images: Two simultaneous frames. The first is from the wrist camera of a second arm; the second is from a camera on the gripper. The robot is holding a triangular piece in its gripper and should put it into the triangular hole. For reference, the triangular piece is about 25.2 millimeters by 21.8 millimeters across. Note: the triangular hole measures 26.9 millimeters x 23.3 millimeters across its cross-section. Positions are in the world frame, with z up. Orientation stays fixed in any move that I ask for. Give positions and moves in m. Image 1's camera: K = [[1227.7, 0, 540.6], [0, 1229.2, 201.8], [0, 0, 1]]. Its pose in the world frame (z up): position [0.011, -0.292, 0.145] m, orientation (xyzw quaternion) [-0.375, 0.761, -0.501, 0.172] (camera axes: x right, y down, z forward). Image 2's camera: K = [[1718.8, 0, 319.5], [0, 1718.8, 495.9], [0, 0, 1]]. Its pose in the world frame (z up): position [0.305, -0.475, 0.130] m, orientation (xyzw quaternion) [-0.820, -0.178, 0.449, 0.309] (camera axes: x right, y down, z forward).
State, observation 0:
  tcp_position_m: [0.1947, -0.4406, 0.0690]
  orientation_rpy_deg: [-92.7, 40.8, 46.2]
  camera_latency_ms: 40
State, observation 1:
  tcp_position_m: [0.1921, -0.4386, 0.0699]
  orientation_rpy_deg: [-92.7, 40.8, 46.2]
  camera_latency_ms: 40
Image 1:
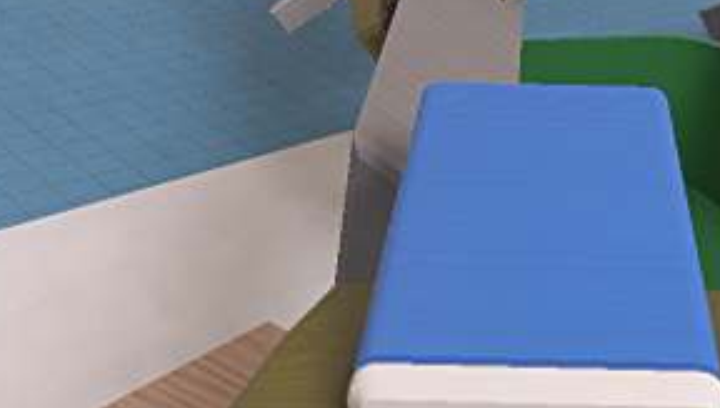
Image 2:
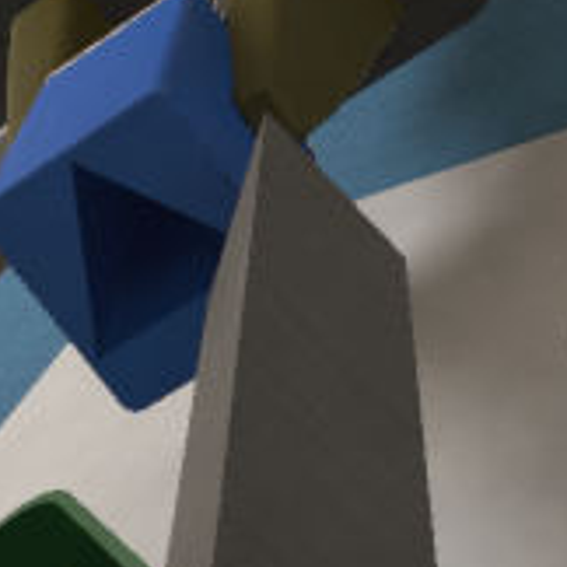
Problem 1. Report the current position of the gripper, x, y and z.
[0.1921, -0.4386, 0.0699]
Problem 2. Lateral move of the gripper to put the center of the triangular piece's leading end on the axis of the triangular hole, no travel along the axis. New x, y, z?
[0.1797, -0.4520, 0.0771]
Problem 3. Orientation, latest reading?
[-92.7, 40.8, 46.2]
